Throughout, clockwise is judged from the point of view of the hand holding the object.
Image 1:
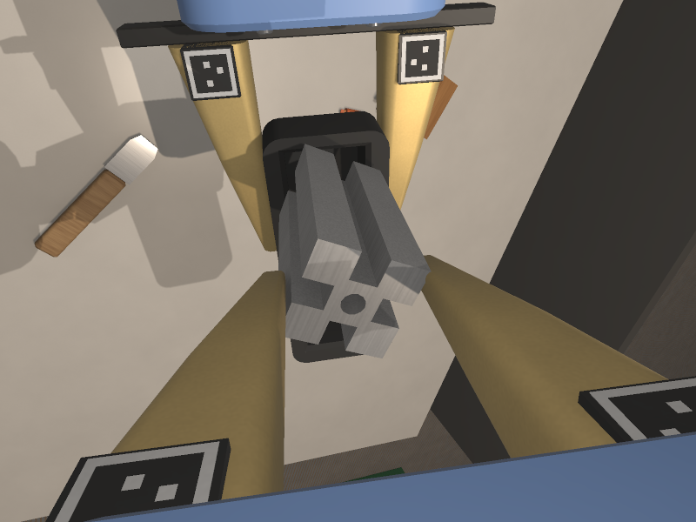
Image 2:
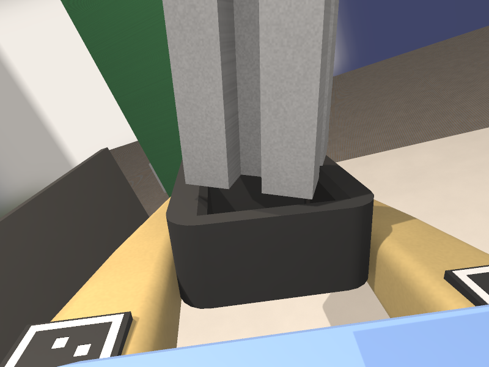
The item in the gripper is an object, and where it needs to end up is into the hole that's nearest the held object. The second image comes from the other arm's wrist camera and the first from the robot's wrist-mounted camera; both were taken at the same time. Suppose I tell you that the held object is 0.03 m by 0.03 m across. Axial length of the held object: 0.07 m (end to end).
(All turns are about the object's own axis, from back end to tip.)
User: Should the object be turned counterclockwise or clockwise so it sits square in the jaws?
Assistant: counterclockwise
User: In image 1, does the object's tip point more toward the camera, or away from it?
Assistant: away
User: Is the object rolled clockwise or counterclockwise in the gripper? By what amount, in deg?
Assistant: 25 degrees clockwise
